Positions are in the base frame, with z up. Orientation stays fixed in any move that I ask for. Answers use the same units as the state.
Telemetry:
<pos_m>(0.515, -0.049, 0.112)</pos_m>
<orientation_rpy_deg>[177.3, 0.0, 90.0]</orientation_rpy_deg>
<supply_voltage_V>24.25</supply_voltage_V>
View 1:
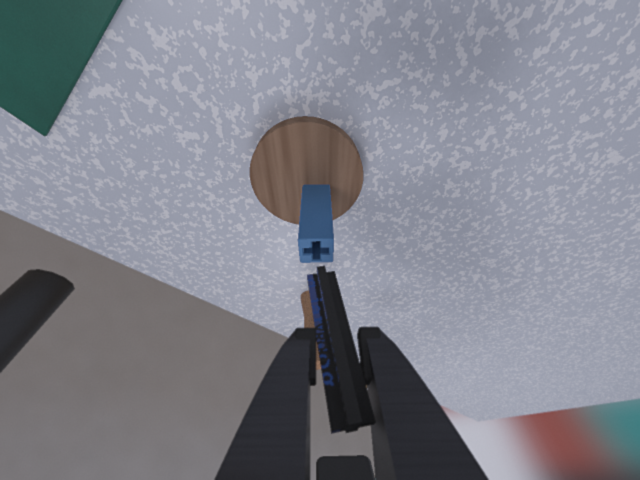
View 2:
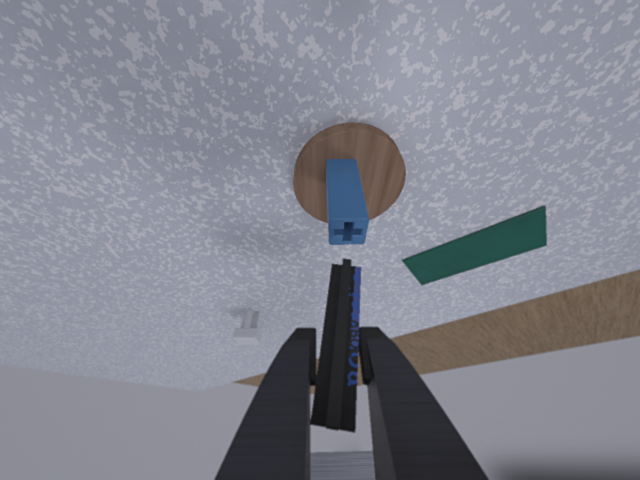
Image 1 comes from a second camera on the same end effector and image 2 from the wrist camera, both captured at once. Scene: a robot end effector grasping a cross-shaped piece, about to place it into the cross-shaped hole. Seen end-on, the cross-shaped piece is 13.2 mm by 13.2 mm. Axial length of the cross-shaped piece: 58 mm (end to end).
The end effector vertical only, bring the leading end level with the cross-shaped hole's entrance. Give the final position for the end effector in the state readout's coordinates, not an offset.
(0.515, -0.049, 0.093)
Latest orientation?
[177.3, 0.0, 90.0]
